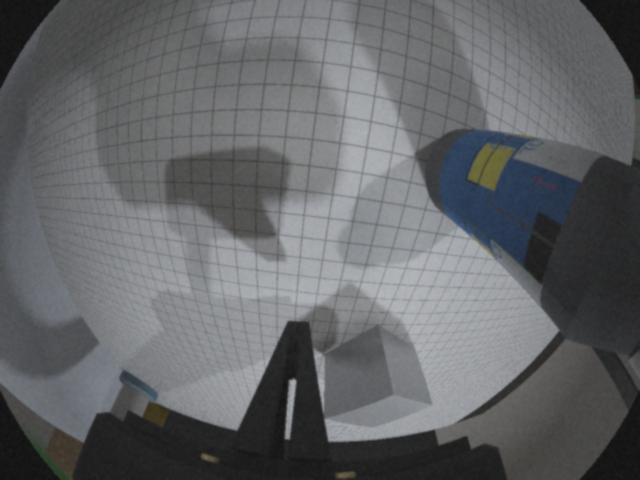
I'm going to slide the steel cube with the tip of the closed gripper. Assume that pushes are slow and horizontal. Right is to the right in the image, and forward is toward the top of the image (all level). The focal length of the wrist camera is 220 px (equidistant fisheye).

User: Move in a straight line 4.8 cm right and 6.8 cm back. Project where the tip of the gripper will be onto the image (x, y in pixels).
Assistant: (372, 381)

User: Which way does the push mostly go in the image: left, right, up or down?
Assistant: right

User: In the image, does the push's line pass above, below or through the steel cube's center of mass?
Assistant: Through it

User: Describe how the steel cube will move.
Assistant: It slides along with almost no turn.
